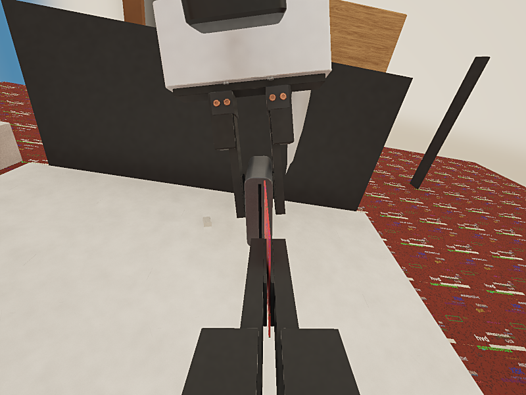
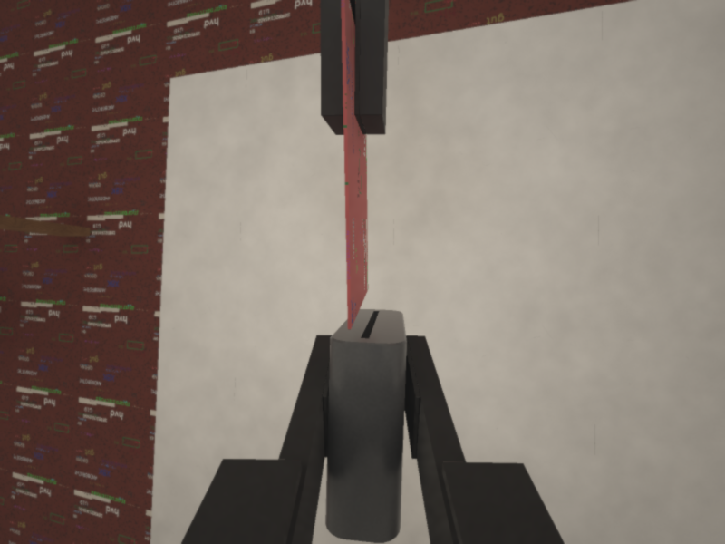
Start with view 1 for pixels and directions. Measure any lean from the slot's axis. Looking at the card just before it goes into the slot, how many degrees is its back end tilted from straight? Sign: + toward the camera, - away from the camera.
+7°
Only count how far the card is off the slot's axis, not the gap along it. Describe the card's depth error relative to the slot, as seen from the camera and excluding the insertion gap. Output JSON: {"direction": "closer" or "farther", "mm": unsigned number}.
{"direction": "closer", "mm": 5.3}
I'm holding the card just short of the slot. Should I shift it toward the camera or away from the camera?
I should shift it away from the camera.
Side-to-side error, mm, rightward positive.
3.8 mm
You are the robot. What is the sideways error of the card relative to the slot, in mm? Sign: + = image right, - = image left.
+3.8 mm
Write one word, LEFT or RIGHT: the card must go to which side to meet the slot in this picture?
LEFT
